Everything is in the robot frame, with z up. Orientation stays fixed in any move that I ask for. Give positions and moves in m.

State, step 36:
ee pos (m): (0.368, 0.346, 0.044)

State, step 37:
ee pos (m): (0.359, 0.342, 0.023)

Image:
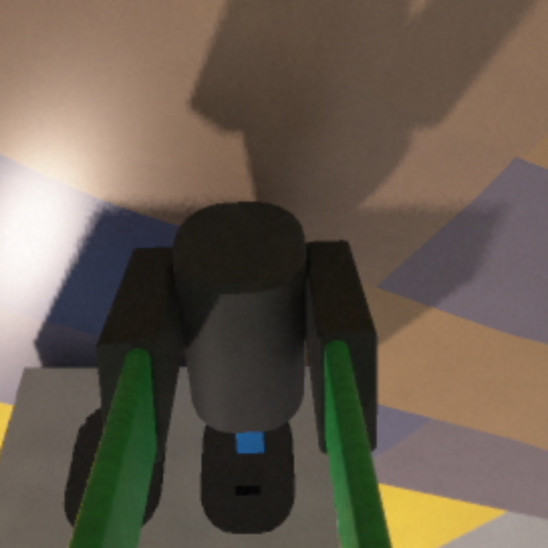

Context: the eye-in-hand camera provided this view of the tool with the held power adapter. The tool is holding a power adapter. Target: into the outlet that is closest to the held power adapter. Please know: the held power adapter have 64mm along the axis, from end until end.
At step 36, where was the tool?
(0.368, 0.346, 0.044)
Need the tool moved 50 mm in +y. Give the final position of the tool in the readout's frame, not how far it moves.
(0.359, 0.392, 0.023)
